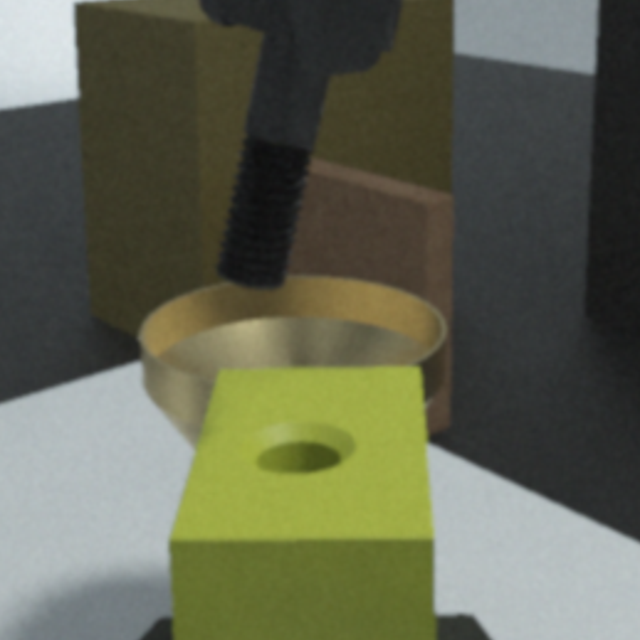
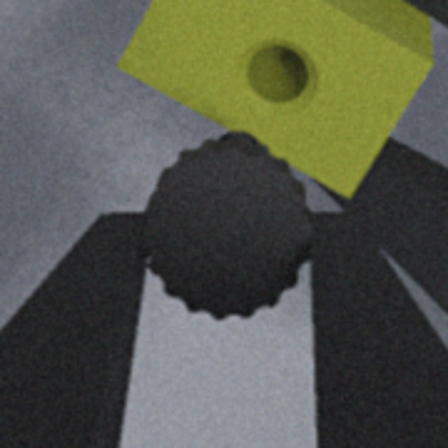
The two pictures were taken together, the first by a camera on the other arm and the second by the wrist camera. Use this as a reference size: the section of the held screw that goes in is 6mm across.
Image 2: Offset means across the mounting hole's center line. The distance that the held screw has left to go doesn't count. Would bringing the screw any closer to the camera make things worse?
No
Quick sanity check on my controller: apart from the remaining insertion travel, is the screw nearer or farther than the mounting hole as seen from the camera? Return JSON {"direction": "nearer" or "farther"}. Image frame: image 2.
{"direction": "farther"}
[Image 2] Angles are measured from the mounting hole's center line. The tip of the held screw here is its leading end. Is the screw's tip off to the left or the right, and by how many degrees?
The left, 2°
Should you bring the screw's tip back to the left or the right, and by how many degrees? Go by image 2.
The right, 2°
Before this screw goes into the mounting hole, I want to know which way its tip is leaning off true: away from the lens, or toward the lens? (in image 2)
Away from the lens
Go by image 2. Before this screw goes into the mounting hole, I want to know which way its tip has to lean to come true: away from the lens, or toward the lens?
Toward the lens
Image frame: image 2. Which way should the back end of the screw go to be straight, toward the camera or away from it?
Away from the camera, by 13°.
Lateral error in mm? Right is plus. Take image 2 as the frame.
-2.0 mm
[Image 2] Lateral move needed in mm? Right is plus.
2.0 mm
